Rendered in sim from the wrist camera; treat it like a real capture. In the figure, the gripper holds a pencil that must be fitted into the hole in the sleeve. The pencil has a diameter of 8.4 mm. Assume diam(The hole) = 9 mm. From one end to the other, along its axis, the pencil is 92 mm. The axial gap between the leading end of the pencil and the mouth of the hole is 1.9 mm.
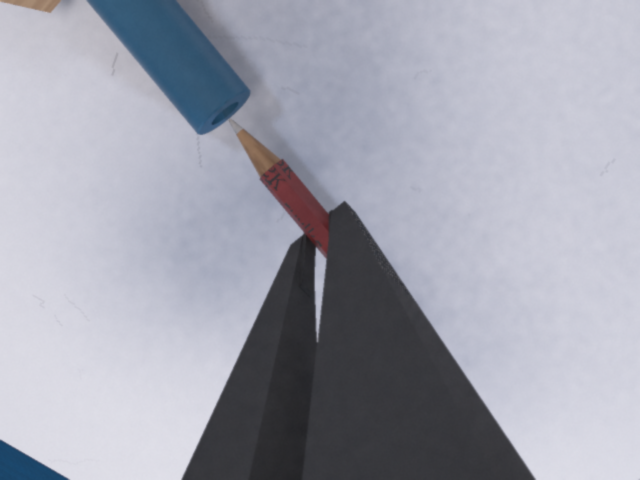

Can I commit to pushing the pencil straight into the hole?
Yes. It's lined up and straight, so push it straight in.
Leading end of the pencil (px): (229, 119)
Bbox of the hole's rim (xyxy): [211, 102, 238, 124]
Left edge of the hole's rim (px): (211, 124)
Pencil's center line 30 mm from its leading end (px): (304, 209)
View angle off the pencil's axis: 79 degrees
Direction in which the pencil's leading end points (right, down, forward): [-0.64, -0.77, -0.06]
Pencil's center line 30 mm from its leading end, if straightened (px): (304, 209)
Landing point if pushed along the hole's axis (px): (224, 113)
